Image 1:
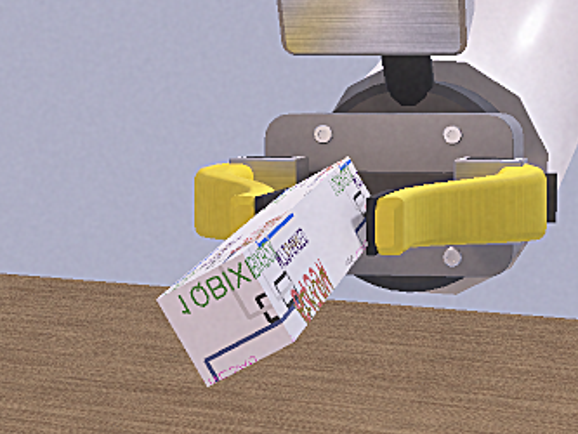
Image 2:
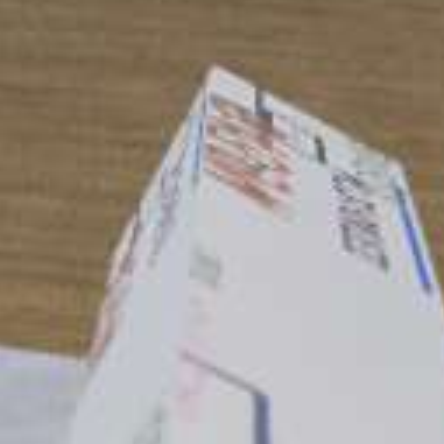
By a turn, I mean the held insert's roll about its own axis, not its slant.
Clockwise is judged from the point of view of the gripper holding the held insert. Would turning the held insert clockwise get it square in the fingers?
No
